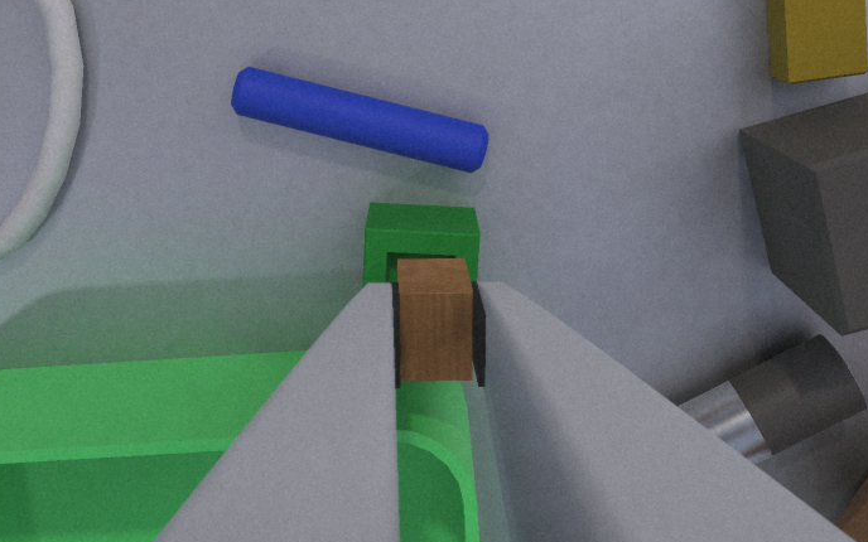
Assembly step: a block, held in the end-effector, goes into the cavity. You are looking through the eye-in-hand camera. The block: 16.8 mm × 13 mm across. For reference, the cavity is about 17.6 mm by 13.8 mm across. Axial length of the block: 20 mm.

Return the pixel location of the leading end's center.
(431, 299)
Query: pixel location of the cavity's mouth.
(419, 295)
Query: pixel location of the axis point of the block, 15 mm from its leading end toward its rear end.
(434, 327)
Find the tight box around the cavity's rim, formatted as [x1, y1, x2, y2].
[382, 251, 456, 338]
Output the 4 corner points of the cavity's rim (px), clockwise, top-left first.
(386, 251), (456, 255), (450, 338), (382, 335)
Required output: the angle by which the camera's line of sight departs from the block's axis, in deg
20
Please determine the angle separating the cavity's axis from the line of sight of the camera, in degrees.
18
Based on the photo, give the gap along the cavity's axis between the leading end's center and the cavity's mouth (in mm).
6.1
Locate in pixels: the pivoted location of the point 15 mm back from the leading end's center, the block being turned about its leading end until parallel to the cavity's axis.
(432, 325)
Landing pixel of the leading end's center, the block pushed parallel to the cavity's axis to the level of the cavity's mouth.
(430, 289)
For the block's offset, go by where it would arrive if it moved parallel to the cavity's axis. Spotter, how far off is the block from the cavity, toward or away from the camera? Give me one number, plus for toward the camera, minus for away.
+1.2 mm
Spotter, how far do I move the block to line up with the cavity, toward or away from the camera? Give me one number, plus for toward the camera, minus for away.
-1.2 mm
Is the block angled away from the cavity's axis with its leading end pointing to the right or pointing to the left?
Left
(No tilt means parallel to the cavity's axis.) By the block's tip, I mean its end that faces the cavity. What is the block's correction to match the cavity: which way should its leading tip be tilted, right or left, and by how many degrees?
Right, 2 degrees
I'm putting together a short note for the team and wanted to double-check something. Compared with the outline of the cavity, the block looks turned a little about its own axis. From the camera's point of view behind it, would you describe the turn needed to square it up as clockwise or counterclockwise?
Clockwise
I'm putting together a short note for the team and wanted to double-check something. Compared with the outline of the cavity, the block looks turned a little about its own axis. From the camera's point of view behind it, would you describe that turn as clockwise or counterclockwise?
Counterclockwise
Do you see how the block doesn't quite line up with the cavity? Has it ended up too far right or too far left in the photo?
It's ended up too far right.
